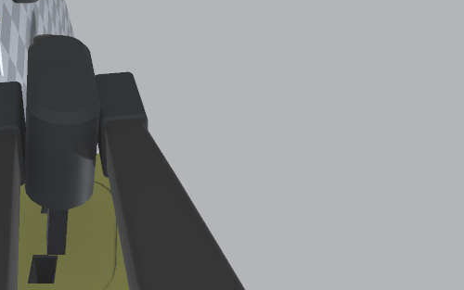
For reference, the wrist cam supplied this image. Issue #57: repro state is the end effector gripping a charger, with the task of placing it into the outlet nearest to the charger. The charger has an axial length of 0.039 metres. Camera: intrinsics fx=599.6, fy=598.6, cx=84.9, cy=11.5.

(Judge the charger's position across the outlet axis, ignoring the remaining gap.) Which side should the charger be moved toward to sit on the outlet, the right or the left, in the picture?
left

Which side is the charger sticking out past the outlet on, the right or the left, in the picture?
right

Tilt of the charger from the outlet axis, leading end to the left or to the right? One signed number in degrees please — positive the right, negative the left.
-7

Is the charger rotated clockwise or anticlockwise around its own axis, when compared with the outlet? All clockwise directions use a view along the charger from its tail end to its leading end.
Anticlockwise

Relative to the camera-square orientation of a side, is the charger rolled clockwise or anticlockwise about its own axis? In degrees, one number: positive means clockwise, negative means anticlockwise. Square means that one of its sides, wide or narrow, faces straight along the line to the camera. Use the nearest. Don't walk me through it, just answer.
-4

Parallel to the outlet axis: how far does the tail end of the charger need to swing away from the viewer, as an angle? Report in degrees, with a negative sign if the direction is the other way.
0
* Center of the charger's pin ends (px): (53,211)
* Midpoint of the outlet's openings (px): (48,233)
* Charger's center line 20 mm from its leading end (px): (57,142)
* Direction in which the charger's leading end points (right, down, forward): [-0.06, 0.92, 0.39]
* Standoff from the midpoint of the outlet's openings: 6.6 mm
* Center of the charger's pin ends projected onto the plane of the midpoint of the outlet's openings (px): (55,232)
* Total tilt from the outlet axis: 7°
